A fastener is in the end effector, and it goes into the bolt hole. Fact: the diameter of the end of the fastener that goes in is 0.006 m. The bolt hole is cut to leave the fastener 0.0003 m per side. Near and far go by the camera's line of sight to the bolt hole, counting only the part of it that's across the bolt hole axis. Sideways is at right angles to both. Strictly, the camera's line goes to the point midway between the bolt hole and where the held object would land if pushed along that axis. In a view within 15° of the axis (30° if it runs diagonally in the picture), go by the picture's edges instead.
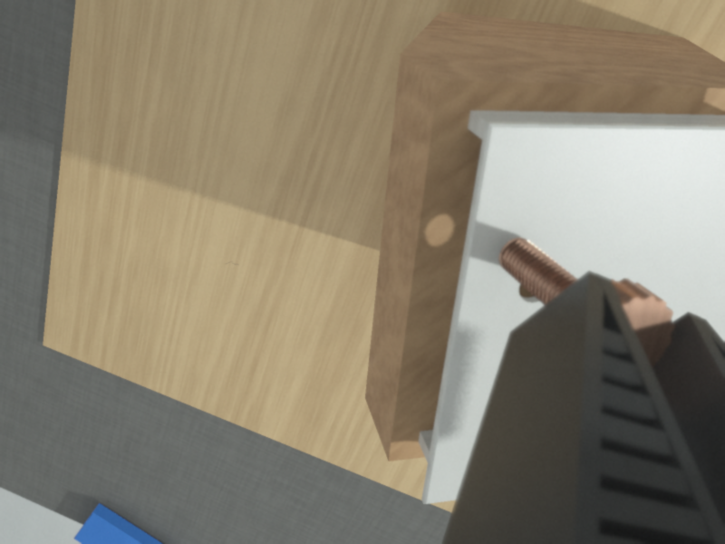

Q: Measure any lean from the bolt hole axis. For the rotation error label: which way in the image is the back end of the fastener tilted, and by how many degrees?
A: Right, 4°
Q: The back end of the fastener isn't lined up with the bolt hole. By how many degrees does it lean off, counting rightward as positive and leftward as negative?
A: +4°
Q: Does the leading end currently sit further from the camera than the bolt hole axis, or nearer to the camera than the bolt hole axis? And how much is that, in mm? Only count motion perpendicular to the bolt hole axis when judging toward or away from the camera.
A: 9 mm nearer
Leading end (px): x=514, y=253
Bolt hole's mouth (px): x=537, y=285
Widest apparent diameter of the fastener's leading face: 37 px
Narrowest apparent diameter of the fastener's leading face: 27 px
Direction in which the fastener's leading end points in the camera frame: [-0.33, -0.46, 0.82]
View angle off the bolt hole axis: 41°
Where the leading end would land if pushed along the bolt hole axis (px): x=511, y=250
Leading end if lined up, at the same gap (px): x=539, y=288
